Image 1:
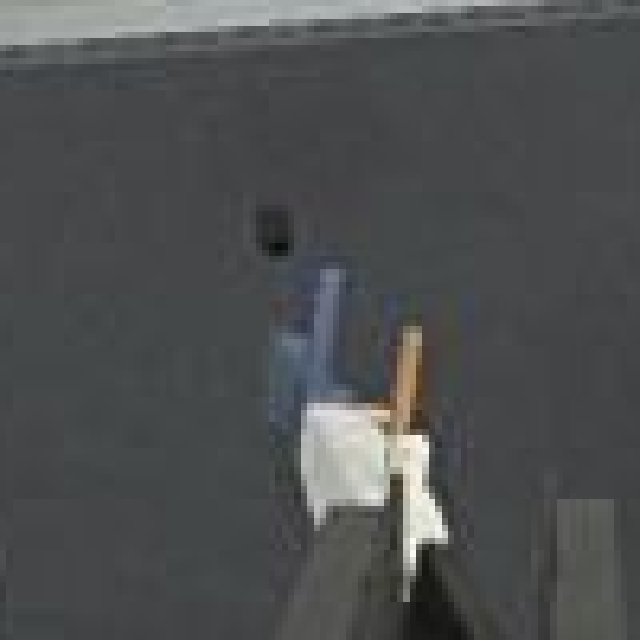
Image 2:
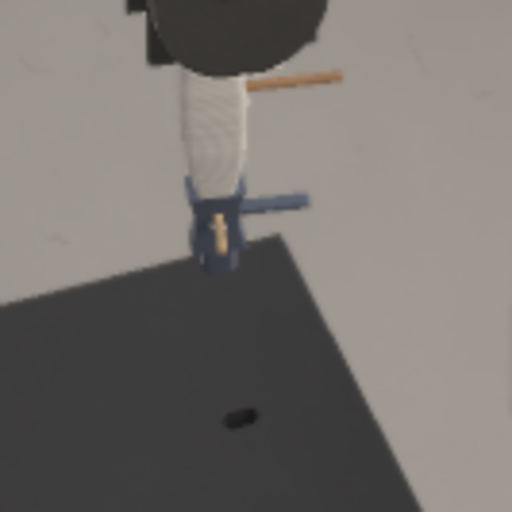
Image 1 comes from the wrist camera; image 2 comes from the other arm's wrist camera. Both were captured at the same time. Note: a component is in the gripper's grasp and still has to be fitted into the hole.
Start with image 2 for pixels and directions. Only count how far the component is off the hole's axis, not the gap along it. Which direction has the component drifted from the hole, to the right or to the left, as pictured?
It has drifted to the left.
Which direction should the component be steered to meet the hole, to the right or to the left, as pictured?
It should be steered to the right.
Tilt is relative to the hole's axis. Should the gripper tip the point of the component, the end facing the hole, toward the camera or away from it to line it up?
Toward the camera
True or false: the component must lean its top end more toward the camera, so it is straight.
False
